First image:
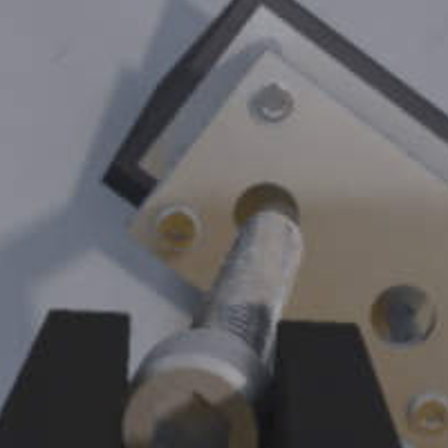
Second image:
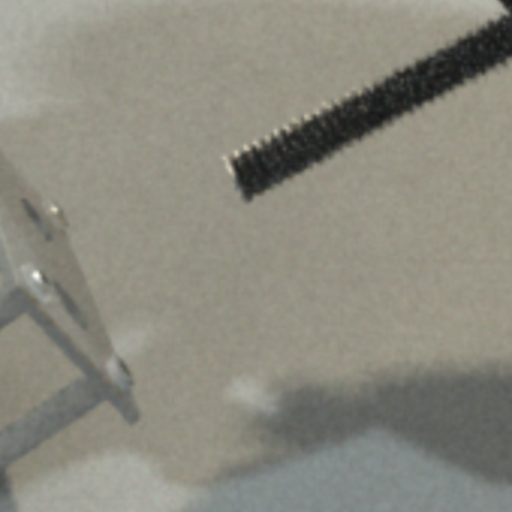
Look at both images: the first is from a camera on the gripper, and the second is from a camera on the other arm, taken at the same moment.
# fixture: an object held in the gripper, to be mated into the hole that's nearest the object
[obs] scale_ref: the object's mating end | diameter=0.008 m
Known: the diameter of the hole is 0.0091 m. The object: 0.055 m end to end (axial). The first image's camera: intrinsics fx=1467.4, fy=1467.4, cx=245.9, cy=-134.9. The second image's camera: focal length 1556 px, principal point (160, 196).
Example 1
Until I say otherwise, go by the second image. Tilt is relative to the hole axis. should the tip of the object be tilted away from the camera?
no
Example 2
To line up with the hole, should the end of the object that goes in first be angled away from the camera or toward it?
toward
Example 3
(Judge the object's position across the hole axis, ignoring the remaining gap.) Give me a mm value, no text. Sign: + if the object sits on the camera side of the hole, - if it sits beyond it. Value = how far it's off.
6.3
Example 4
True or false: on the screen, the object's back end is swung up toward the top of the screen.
False
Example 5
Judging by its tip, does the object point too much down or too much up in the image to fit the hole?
up
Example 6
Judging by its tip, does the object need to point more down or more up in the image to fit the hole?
down
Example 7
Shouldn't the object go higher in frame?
No
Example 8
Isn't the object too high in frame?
Yes
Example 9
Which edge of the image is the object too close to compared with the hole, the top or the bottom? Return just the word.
top
